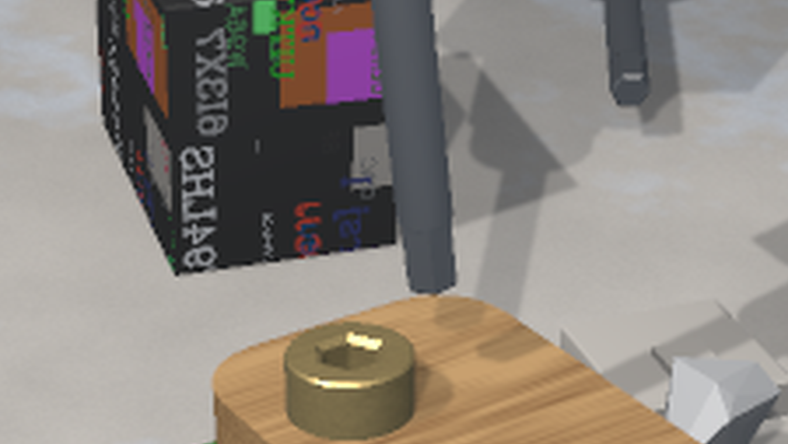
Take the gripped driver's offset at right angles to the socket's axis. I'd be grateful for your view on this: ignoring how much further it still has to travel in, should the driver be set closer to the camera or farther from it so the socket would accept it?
closer
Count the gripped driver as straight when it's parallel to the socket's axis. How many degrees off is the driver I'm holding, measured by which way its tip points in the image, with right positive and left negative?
6°
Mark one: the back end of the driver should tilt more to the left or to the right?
right
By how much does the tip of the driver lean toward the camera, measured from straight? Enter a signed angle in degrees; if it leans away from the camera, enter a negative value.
-3°
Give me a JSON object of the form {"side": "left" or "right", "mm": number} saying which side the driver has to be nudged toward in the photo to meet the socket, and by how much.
{"side": "left", "mm": 11.0}
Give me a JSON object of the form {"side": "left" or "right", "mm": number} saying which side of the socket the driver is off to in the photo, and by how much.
{"side": "right", "mm": 11.0}
